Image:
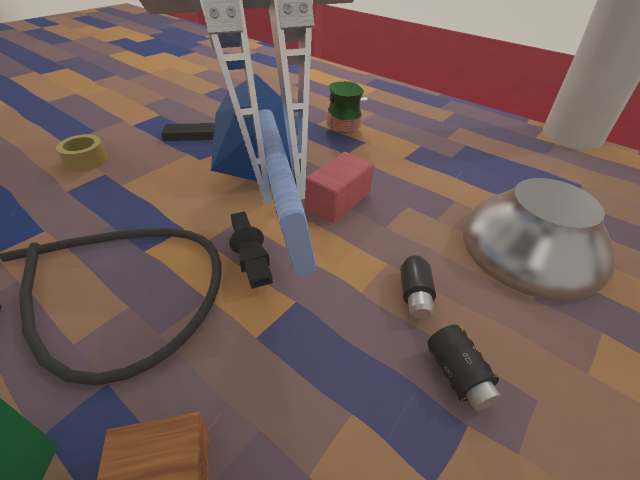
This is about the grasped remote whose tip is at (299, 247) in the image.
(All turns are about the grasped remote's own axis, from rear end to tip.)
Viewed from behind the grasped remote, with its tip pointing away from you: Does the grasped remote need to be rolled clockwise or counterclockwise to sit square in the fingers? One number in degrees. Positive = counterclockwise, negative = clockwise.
8
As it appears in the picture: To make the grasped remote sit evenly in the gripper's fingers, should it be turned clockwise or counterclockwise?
Clockwise
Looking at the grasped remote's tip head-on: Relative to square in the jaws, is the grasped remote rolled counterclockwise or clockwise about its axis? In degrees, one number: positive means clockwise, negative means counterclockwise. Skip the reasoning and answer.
-8
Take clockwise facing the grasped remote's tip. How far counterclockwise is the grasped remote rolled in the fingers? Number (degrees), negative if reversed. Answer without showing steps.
8
